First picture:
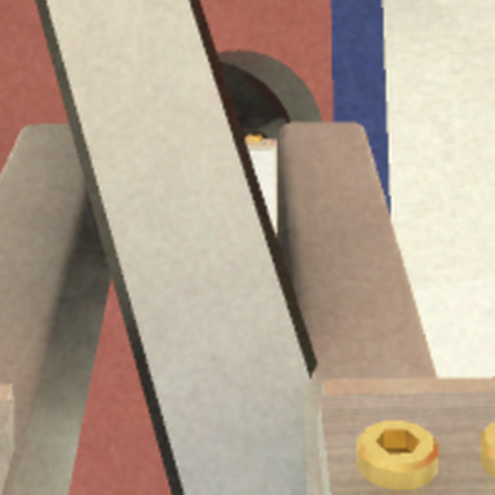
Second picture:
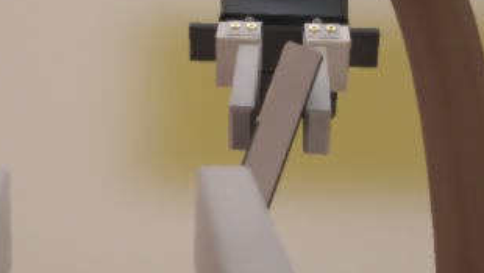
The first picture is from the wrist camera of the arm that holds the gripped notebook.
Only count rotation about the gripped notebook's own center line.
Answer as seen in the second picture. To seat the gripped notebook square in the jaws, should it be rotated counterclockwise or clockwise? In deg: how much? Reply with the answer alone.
Counterclockwise, 18°

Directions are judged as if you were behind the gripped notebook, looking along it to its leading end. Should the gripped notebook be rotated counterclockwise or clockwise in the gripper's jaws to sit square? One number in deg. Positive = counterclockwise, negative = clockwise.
-18

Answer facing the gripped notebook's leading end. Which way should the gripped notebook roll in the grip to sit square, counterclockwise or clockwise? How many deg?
Counterclockwise, 18°
